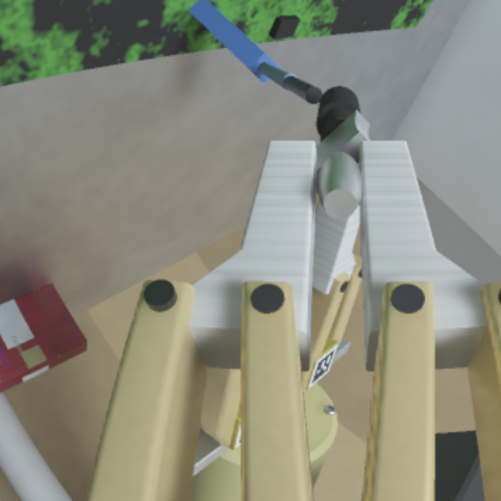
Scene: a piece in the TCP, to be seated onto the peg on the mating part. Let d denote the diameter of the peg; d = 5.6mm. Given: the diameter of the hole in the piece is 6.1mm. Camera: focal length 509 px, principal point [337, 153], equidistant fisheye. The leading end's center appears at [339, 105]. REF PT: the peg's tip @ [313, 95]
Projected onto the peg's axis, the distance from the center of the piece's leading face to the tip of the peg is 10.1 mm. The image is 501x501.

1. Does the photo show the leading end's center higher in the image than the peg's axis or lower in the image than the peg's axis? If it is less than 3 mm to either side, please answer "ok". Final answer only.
ok
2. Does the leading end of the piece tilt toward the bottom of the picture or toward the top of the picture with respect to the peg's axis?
Up
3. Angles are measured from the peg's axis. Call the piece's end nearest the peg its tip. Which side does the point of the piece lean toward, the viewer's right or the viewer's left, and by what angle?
The viewer's right, 15°
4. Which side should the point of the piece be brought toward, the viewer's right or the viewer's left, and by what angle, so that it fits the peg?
The viewer's left, 15°
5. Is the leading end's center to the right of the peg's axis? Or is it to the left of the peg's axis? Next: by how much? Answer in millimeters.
Right, 5.5 mm
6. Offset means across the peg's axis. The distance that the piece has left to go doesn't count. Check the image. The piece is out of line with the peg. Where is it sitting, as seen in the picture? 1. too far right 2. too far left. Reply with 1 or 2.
1
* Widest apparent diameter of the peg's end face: 18 px
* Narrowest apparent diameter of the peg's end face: 17 px
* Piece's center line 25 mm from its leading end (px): [339, 127]
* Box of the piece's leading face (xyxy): [319, 86, 358, 124]
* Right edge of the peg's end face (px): [322, 95]
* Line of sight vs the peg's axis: 14°
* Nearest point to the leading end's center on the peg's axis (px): [321, 99]
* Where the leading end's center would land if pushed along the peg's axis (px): [330, 101]
